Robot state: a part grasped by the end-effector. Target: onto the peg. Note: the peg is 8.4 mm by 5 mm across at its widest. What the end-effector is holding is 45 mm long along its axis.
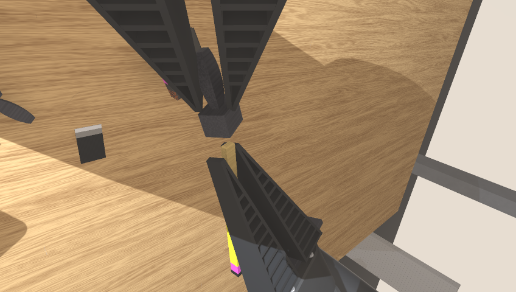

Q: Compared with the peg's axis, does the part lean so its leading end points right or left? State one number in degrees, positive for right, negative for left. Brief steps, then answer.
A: Leading end at (224, 128)
30 mm back along its center line: (210, 78)
If it were straight, that would be at (219, 76)
The difference has a component of 9.9 px left
At about 2.0 px/mm, that's 9.9 / 2.0 = 5.0 mm
Its tail end leans asin(5.0 / 30) = 10° that way, so its leading end points right
Answer: 10
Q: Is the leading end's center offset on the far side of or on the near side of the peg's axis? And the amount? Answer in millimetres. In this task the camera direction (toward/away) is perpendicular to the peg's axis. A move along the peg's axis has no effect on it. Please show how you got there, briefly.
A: Leading end at (224, 128), peg at (227, 143)
Gap along the axis ≈ 23.7 mm
Pushed straight on, it lands at (227, 162)
Its miss has a component of 18.2 px to the near side
Scale that way ≈ 0.91 px/mm
Offset = 18.2 / 0.91 = 20.0 mm
Answer: Near side, 20.0 mm
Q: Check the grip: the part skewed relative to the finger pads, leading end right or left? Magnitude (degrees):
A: Right, 11°
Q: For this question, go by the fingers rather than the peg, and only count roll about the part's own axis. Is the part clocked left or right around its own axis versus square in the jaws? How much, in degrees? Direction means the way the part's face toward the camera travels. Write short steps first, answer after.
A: Across its leading end, its midline runs from (212, 127) to (237, 128)
Square in the fingers, that would run from (210, 130) to (238, 125)
So it's rolled about 22° left
Answer: Left, 22°
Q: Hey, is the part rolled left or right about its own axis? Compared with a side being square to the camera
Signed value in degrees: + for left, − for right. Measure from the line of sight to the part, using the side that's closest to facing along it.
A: 33
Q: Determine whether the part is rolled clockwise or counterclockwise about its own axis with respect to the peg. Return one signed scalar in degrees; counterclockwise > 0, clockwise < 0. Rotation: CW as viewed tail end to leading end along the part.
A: 17
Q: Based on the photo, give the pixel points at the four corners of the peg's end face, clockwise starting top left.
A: (222, 145), (229, 141), (232, 142), (226, 146)
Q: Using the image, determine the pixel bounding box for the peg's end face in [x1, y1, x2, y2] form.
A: [222, 141, 232, 146]
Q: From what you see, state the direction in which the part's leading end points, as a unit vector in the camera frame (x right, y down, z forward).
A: [0.19, 0.80, 0.57]
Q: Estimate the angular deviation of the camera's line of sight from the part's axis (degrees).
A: 60°
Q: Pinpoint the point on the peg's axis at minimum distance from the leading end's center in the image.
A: (224, 111)
